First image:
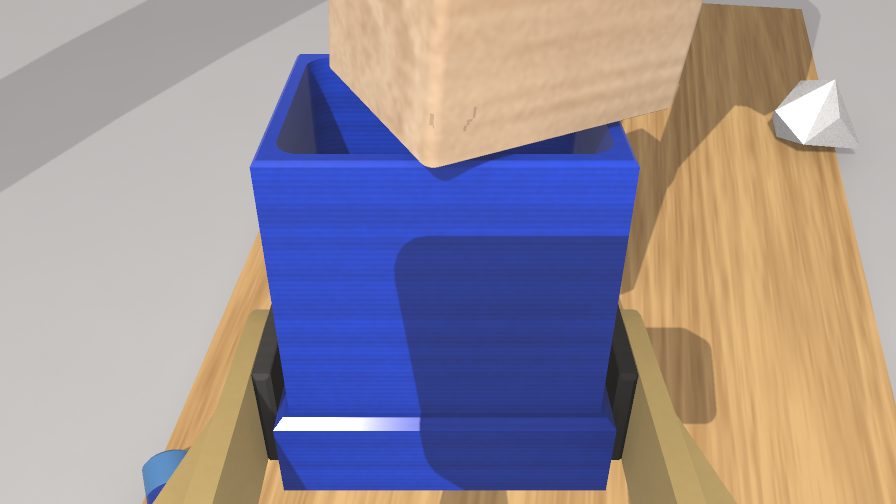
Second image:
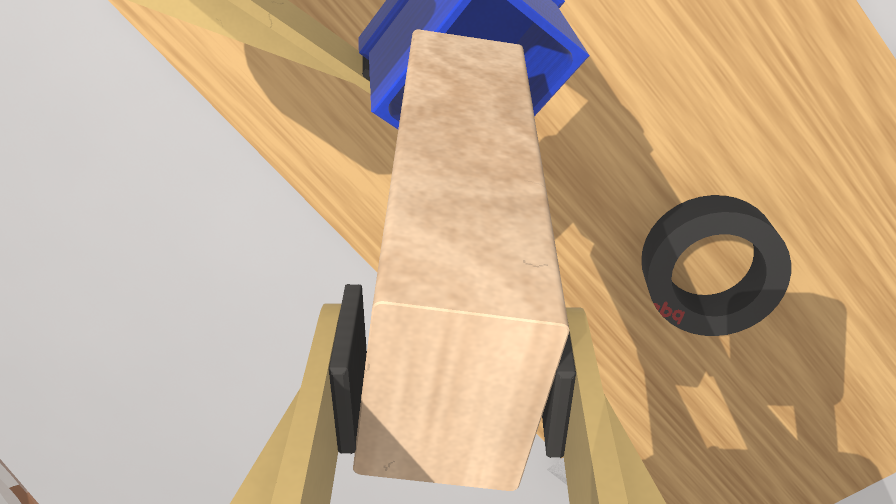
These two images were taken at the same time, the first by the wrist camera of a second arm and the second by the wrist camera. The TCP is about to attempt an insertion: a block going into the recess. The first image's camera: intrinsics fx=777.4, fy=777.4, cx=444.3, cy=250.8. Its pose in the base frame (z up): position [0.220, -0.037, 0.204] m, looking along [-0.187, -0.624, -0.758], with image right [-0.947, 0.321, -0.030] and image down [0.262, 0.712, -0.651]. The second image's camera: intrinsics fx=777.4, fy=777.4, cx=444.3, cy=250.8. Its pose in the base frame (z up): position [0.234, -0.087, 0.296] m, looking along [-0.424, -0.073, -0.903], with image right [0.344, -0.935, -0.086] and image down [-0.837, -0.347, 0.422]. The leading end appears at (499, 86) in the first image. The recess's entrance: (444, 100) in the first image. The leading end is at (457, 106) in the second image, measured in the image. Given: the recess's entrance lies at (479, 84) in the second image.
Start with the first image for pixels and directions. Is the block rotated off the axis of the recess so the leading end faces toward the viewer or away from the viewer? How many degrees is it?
5° away

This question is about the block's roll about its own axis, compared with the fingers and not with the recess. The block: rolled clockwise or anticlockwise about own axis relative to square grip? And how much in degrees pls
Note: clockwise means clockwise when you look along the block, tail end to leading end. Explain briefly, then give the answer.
Across its leading end, its midline runs from (371, 113) to (609, 62)
Square in the fingers, that would run from (382, 123) to (596, 55)
So it's rolled about 8° clockwise
Answer: 8° clockwise

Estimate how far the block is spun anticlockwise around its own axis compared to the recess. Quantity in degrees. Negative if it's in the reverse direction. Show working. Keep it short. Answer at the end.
Across its leading end, its midline runs from (371, 113) to (609, 62)
Matched to the recess, that would run from (357, 75) to (639, 96)
So it's rolled about 30° anticlockwise
Answer: +30

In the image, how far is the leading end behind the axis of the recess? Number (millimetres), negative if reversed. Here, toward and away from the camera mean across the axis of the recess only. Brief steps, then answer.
The first image: leading end at (499, 86), recess at (444, 100)
The second image: leading end at (457, 106), recess at (479, 84)
Let g be the gap along the axis, d the offset away from the first image's camera, and s the offset to the right in the first image
s ≈ 5.1 mm
In the first image it looks 1.2 mm out along the axis: 0.92 g + 0.4 d - 0.01 s = 1.2
In the second image it looks 2.2 mm out along the axis: 0.42 g + 0.78 d + 0.47 s = 2.2
Solving: g = 1.9 mm, d = -1.3 mm
Answer: -1.3

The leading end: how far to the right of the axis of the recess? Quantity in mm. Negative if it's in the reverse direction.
+5.1

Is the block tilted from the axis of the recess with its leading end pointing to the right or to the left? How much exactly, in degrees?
5° left

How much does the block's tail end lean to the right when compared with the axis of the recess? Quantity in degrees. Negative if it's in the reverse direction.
+5
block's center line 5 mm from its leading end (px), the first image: (506, 34)
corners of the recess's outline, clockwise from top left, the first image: (309, 57), (580, 57), (618, 154), (271, 154)
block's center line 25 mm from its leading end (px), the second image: (456, 177)
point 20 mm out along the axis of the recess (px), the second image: (496, 136)
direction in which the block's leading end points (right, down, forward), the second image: [0.02, -0.59, 0.81]
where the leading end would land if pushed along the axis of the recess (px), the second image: (455, 101)
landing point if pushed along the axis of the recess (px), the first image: (498, 106)
